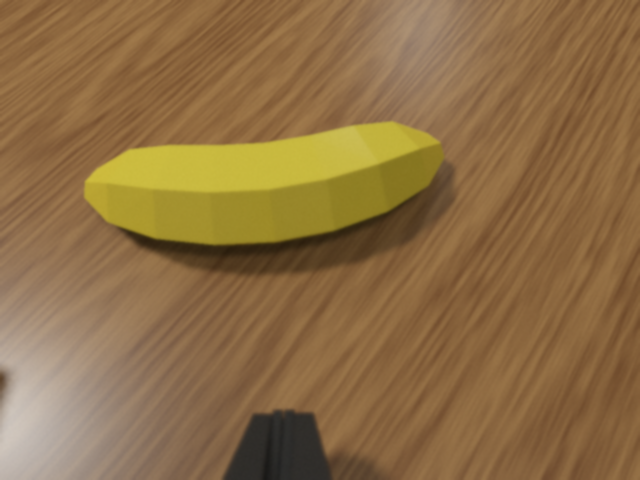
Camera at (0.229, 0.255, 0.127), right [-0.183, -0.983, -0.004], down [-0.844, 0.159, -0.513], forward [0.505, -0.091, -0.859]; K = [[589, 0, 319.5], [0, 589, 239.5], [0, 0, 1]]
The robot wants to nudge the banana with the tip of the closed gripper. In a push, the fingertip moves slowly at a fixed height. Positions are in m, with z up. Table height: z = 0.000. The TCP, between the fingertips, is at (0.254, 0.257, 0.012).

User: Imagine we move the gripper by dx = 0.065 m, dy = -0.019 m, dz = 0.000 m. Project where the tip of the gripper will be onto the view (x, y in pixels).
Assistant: (320, 159)

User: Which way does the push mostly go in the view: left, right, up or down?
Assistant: up

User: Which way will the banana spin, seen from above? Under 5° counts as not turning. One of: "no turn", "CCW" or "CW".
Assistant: CCW
